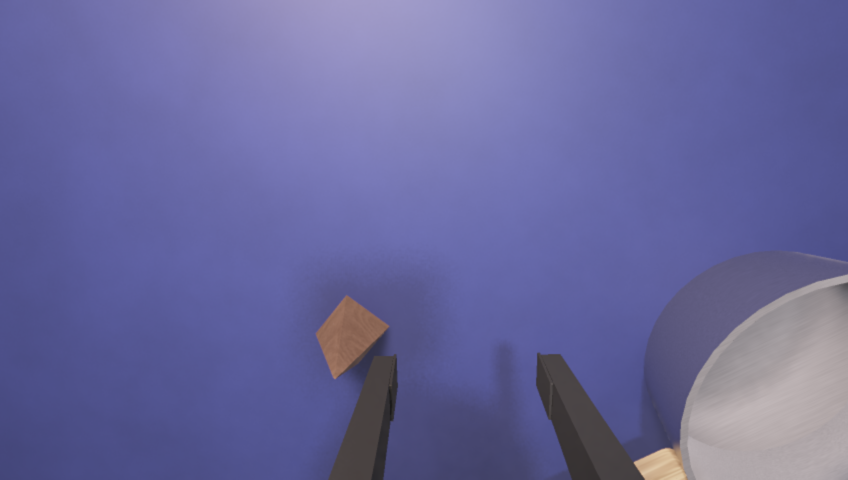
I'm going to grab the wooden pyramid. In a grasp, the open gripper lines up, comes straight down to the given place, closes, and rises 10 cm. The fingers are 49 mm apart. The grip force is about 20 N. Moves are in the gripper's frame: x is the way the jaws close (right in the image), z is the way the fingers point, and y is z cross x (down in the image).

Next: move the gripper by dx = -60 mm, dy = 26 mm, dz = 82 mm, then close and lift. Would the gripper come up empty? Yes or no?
Yes
